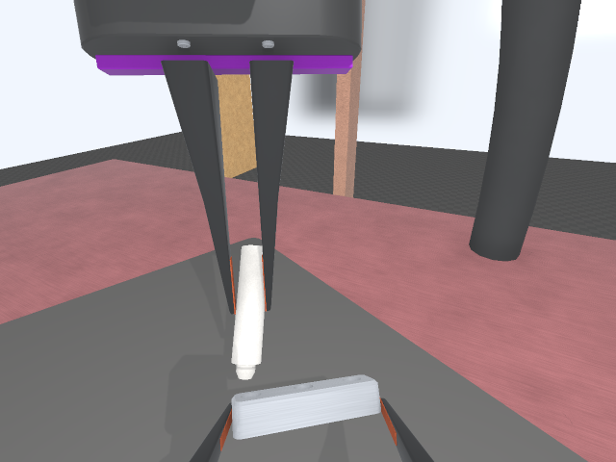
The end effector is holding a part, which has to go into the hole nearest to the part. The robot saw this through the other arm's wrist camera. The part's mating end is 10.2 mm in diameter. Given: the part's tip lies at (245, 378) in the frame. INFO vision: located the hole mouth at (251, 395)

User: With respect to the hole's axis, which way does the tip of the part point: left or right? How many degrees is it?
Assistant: Left, 7 degrees

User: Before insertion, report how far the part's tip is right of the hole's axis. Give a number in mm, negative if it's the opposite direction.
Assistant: -3

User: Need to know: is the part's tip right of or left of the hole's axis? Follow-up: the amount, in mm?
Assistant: Left, 3 mm

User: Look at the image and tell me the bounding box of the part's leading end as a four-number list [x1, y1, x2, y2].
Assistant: [238, 377, 251, 379]

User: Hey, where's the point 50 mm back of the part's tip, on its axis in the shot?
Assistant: (252, 284)

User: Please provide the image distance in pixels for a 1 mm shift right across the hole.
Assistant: 1.9

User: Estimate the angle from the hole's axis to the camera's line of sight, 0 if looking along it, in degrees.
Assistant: 77 degrees

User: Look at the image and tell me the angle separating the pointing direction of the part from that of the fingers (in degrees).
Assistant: 27 degrees

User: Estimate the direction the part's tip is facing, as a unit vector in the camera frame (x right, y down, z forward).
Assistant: [-0.04, 0.97, -0.25]

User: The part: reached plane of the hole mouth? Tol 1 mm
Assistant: No

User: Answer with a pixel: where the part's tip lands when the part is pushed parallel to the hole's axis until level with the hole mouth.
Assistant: (245, 395)
